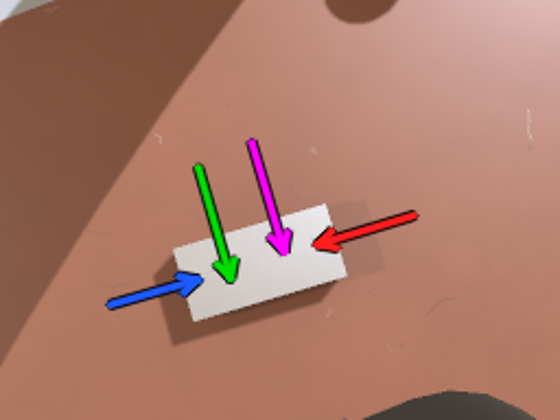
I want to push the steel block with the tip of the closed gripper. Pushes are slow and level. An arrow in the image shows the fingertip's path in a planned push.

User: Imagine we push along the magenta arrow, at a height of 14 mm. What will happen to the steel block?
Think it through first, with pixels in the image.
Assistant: The push goes from (251, 142) to (284, 251).
In the image, it goes mostly down.
The center of mass is at (260, 261).
The push's line passes right of the center of mass.
Pushing down, right of the center of mass, turns it clockwise.
Answer: It slides, and turns clockwise by about 25° (seen from above).
